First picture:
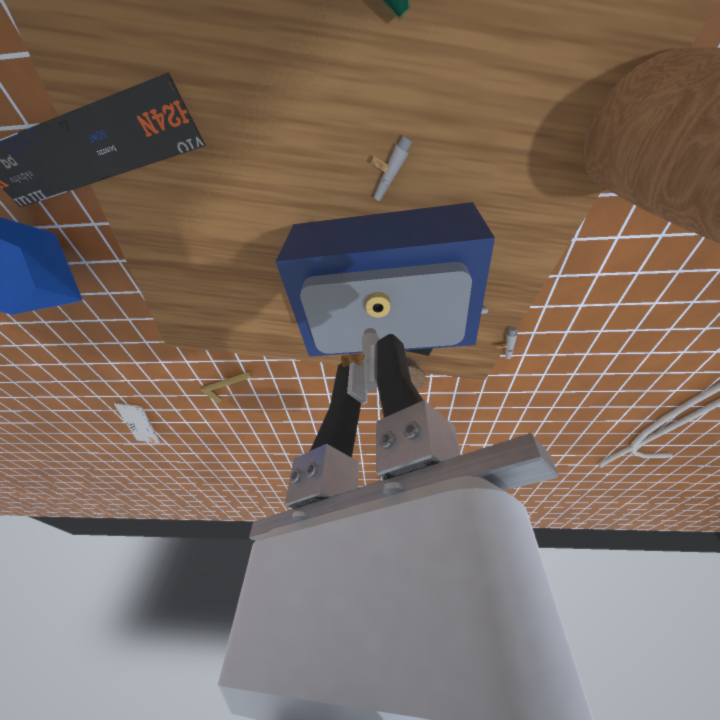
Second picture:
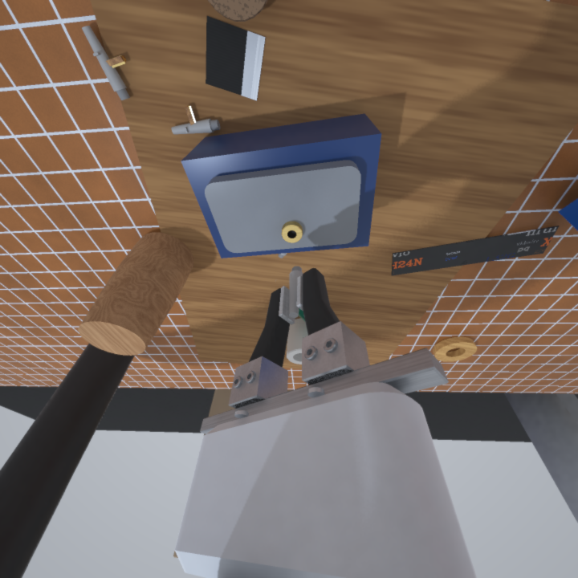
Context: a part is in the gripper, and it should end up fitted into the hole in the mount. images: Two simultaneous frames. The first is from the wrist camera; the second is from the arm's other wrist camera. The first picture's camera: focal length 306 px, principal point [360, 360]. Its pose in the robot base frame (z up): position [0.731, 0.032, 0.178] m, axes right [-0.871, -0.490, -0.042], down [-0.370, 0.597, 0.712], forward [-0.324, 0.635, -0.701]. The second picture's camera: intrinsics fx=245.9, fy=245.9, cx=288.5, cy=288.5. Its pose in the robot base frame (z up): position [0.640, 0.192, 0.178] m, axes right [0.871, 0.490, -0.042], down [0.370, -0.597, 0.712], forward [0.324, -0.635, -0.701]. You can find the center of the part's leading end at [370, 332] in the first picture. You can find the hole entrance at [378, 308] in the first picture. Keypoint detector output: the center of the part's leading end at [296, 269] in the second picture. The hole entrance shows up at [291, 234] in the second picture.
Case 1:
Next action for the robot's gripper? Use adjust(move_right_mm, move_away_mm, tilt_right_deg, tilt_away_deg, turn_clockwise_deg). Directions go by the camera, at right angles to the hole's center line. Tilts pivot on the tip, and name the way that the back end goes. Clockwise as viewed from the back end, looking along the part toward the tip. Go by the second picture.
adjust(-3.9, -5.7, 2, -1, 0)
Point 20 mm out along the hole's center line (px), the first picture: [378, 332]
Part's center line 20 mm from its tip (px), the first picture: [370, 363]
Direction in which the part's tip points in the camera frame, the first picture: [0.01, -0.69, 0.72]
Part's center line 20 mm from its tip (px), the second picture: [295, 295]
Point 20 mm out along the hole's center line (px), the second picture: [290, 253]
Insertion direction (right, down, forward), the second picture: [0.04, -0.71, 0.70]
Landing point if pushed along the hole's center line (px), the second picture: [297, 242]
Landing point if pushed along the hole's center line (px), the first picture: [371, 298]
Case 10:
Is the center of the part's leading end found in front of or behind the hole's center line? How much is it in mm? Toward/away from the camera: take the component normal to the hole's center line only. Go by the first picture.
6 mm in front
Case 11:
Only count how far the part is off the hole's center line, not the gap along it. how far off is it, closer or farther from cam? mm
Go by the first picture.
closer, 6 mm
